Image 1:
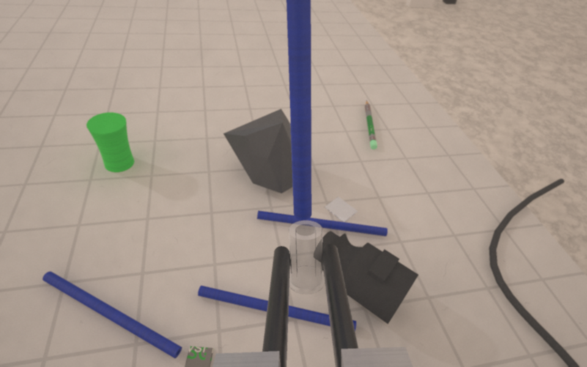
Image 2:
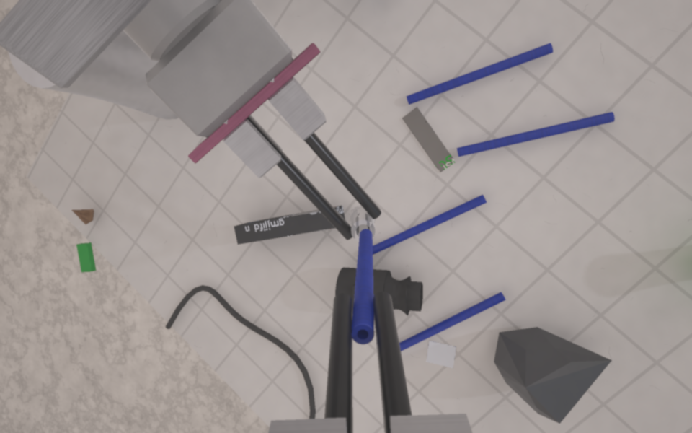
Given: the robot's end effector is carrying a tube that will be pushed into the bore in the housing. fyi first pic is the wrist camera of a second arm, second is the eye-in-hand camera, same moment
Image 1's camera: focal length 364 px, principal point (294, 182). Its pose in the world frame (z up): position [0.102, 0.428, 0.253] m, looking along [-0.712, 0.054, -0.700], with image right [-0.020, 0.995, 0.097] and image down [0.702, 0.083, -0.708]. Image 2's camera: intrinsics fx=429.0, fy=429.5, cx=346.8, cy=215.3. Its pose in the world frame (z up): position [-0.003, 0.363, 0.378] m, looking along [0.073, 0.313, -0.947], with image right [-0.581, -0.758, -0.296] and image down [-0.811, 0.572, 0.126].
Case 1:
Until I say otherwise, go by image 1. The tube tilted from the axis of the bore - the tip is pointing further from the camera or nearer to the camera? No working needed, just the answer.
Further
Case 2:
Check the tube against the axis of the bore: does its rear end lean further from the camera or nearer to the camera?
Nearer
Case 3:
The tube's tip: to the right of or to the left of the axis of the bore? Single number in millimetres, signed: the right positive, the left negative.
-1.1
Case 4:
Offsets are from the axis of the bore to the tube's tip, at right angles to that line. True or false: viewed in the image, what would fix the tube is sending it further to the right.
True
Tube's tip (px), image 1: (302, 214)
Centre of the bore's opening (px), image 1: (305, 229)
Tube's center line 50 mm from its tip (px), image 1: (300, 100)
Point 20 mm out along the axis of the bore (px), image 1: (304, 189)
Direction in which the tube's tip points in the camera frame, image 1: [0.03, 0.86, 0.51]
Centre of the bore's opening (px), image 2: (363, 231)
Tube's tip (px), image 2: (365, 235)
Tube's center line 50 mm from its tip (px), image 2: (364, 264)
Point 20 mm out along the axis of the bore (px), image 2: (364, 242)
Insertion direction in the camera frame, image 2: [0.01, -0.29, 0.96]
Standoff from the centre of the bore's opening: 7.3 mm
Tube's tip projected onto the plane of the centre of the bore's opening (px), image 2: (365, 231)
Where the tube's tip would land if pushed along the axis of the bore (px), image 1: (303, 228)
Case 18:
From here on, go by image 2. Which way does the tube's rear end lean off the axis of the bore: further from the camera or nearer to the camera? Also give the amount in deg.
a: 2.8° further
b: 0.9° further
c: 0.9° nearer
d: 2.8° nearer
d
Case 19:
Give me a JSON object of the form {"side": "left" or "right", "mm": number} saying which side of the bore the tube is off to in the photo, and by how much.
{"side": "right", "mm": 1.4}
